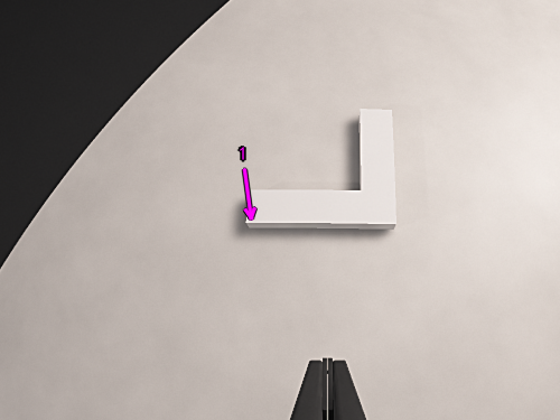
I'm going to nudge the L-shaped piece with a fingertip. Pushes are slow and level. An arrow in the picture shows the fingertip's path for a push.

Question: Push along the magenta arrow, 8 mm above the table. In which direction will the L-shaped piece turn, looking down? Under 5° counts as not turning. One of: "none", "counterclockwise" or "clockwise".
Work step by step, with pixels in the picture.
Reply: The push goes from [244, 169] to [251, 218].
In the picture, it goes mostly down.
The center of mass is at [343, 185].
The push's line passes left of the center of mass.
Pushing down, left of the center of mass, turns it counterclockwise.
Answer: counterclockwise
